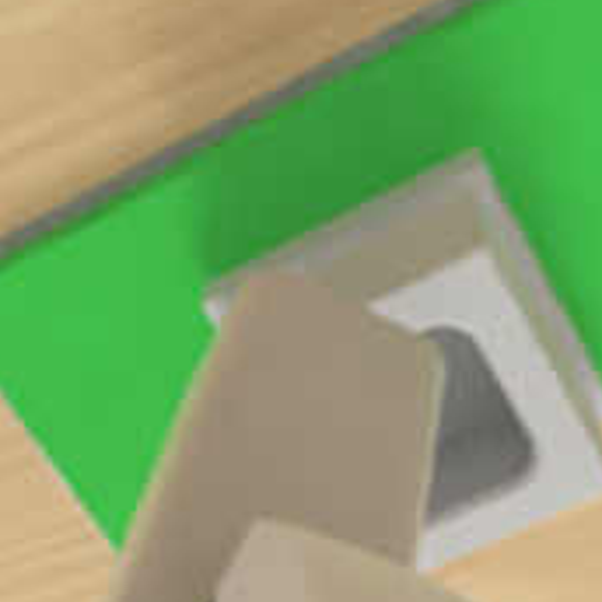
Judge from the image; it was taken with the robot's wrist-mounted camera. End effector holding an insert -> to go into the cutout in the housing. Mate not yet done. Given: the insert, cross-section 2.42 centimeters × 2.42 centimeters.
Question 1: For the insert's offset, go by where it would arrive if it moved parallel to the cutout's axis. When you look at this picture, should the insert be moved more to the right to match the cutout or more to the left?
right

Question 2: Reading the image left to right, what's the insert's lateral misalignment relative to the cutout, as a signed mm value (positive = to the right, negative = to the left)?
-12.1 mm

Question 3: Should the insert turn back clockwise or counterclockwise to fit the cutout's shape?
clockwise

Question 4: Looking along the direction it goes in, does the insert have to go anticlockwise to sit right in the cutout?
No

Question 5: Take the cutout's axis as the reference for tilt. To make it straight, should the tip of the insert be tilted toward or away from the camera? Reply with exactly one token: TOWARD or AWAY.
AWAY

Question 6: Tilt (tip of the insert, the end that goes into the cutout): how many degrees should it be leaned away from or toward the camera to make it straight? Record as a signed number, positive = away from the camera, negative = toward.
4°

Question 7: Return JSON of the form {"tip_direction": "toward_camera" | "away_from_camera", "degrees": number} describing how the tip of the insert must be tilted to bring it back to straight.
{"tip_direction": "away_from_camera", "degrees": 4}

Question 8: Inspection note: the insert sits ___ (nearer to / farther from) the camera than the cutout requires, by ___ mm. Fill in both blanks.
Nearer to, 15.7 mm

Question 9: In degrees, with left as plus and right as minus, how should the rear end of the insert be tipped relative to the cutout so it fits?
-7°

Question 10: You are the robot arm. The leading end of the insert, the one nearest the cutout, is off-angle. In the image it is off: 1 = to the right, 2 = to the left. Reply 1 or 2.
1

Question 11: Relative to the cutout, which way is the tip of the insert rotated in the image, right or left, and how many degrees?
Right, 7 degrees
